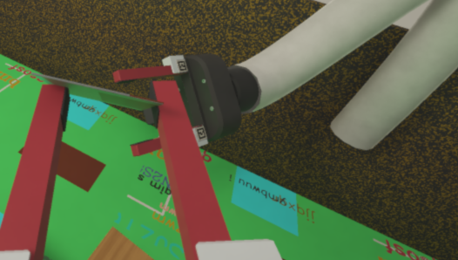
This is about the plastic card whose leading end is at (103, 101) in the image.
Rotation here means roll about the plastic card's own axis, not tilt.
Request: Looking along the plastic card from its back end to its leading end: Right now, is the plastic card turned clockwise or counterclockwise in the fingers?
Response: Clockwise

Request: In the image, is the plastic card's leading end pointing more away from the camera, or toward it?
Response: Away

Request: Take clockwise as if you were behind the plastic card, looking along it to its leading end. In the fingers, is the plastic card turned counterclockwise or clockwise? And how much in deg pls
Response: Clockwise, 15°
